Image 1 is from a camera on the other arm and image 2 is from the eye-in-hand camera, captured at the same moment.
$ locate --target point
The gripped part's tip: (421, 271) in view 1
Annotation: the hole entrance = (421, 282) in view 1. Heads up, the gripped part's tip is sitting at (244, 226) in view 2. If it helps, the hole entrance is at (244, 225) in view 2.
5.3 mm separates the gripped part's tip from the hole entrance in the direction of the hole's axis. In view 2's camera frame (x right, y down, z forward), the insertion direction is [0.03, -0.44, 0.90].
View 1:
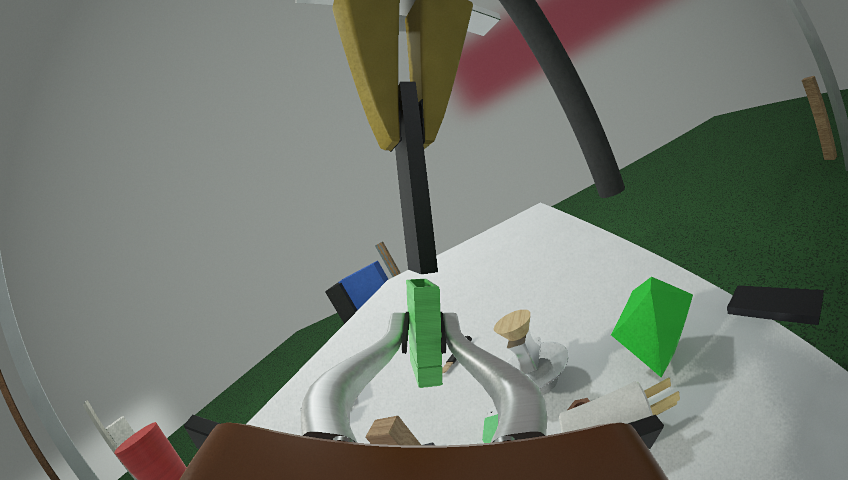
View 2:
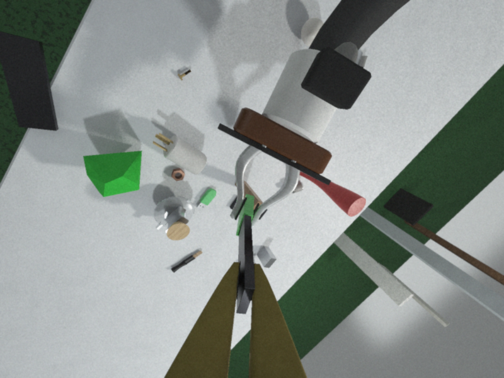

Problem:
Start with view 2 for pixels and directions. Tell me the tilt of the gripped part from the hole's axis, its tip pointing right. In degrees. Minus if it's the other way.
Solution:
-4

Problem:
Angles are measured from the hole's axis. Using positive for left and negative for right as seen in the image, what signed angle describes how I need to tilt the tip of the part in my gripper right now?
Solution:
-4°

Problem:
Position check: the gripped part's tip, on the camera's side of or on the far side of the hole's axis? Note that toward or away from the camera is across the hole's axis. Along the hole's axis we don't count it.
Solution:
camera's side

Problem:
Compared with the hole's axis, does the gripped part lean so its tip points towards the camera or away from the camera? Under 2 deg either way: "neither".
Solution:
neither

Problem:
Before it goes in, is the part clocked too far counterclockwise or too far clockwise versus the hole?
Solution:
counterclockwise

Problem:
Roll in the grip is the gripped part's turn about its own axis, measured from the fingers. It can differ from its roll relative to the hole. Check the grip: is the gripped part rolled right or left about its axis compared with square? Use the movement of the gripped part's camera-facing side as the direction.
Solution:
right

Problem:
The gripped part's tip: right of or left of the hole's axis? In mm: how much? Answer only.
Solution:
right, 1 mm
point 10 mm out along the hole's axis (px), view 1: (420, 259)
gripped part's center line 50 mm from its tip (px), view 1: (408, 155)
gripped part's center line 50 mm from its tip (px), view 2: (245, 266)
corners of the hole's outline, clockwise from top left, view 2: (244, 214), (251, 216), (243, 236), (237, 235)
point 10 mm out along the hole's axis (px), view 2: (243, 231)
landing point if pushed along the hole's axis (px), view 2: (245, 223)
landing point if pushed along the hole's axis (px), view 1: (422, 283)

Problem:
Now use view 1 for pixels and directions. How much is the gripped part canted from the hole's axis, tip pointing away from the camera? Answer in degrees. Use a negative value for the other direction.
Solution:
0
